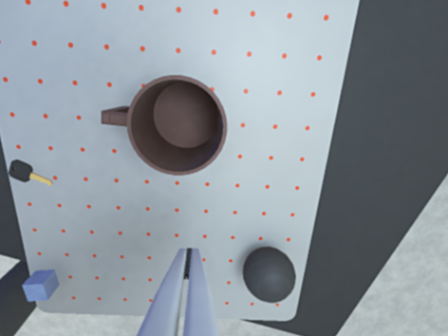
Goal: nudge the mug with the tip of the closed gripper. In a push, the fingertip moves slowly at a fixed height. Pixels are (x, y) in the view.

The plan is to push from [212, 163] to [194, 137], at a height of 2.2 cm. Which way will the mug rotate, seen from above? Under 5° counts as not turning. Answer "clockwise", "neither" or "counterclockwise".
neither

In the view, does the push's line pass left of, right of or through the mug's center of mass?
Through it

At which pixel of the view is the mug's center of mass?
[177, 119]

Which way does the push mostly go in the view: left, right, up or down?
up
